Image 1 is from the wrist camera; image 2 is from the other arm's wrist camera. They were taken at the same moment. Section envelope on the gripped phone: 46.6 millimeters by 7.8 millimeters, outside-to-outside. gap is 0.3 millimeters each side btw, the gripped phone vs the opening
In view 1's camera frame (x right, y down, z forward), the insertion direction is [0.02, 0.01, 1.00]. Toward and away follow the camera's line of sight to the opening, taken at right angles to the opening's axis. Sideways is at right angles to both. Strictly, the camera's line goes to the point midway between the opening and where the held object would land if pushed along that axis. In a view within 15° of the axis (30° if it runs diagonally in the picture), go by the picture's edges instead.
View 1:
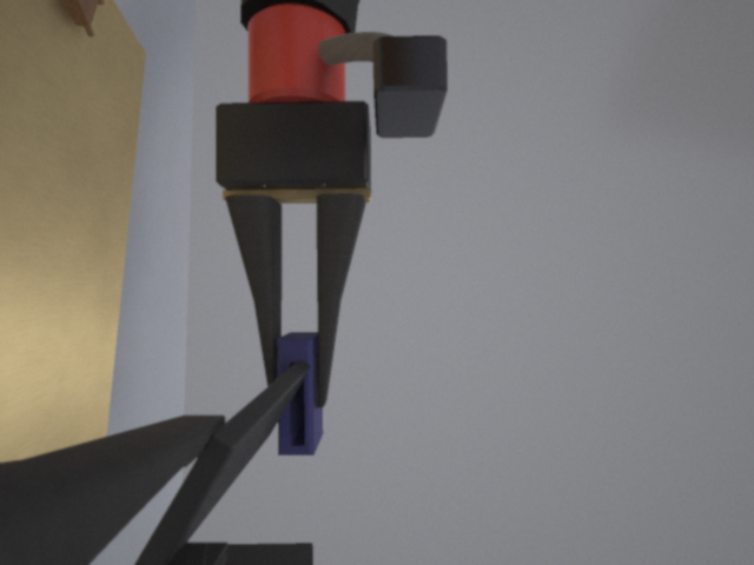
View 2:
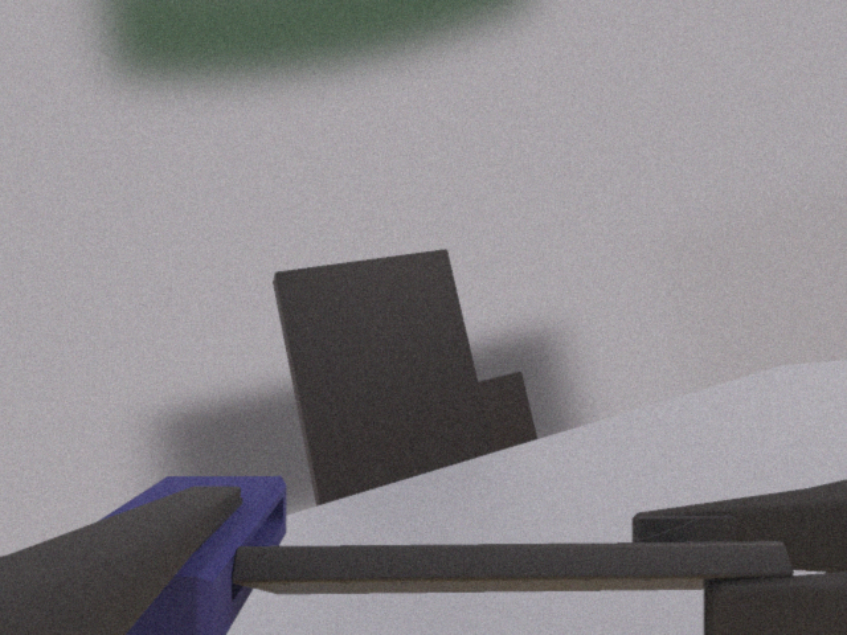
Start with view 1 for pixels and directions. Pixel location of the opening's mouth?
(297, 404)
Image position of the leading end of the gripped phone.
(284, 397)
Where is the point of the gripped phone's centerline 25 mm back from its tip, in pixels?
(273, 409)
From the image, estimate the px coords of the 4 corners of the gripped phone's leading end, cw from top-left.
(300, 360), (309, 366), (268, 434), (259, 429)
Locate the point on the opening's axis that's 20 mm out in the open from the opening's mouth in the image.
(289, 413)
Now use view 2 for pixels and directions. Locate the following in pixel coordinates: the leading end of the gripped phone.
(258, 573)
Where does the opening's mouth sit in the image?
(261, 540)
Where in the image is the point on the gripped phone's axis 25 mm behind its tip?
(351, 572)
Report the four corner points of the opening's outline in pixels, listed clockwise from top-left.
(283, 495), (283, 522), (231, 604), (231, 567)
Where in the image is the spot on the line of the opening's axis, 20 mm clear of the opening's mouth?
(334, 540)
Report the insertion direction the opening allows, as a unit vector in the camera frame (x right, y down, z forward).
[-1.00, 0.00, -0.02]
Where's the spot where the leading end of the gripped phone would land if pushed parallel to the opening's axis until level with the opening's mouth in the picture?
(257, 573)
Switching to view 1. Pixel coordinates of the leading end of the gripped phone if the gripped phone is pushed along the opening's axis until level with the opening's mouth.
(284, 397)
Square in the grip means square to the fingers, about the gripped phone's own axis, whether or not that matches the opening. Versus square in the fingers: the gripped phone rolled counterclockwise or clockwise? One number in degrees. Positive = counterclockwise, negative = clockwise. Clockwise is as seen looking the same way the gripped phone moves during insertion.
-31
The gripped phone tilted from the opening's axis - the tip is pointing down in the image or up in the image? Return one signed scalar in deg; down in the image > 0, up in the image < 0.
0
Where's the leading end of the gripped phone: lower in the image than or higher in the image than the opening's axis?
higher
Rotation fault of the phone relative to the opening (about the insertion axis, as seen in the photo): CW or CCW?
CW
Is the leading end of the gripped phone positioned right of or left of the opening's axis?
left
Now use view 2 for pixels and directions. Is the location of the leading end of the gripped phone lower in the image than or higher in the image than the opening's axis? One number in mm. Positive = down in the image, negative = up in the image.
8.0
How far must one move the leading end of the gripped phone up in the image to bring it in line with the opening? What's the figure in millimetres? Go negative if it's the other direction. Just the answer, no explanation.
8.0
